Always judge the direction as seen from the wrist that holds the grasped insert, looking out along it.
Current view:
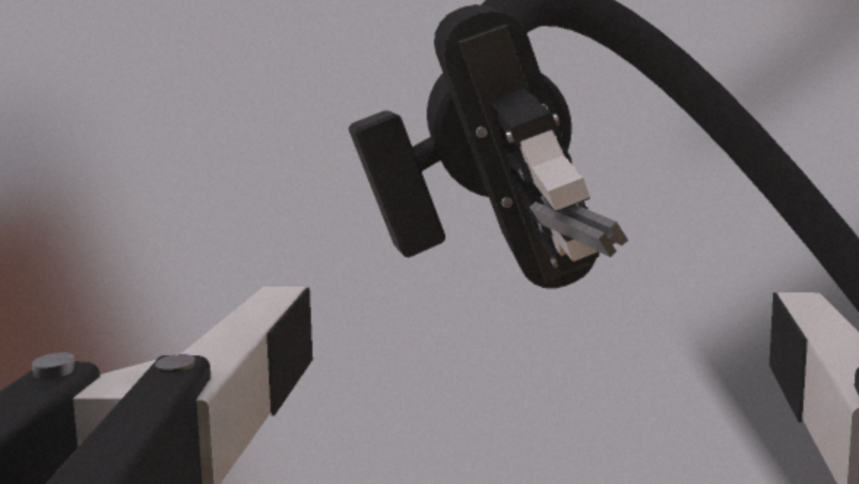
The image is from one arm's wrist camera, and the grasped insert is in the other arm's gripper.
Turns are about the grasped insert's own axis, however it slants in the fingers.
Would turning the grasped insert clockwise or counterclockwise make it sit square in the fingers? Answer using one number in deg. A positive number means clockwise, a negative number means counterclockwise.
-16

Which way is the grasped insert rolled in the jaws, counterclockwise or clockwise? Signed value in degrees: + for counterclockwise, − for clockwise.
-16

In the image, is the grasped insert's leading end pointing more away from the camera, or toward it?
Toward
